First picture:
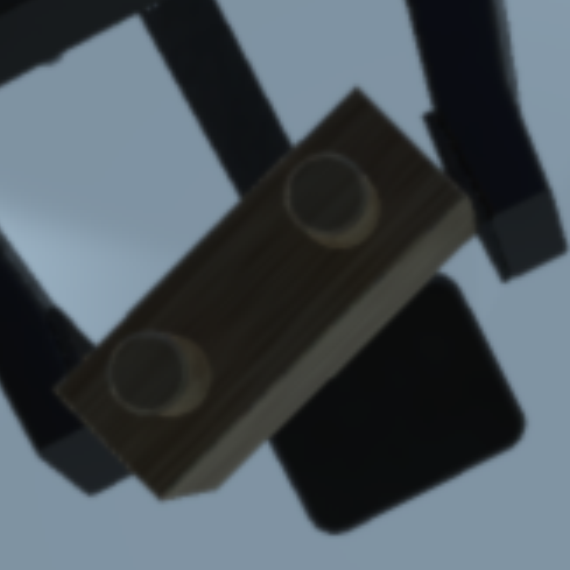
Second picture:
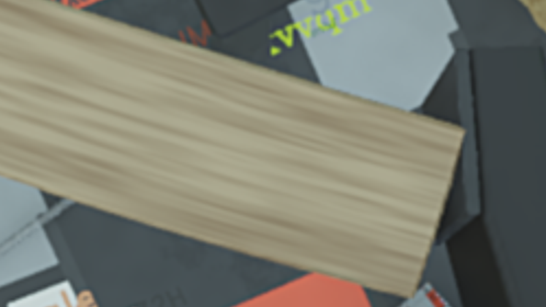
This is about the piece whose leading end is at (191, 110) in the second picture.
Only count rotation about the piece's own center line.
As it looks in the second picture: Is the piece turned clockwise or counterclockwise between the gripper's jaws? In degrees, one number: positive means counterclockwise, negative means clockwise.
-17
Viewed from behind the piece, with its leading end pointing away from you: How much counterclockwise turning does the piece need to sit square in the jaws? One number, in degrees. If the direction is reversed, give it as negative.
17
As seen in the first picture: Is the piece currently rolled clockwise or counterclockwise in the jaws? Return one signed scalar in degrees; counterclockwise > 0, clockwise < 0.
17
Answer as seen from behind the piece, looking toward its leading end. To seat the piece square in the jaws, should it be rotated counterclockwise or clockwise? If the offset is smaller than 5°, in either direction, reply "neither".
Counterclockwise
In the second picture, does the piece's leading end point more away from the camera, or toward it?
Away
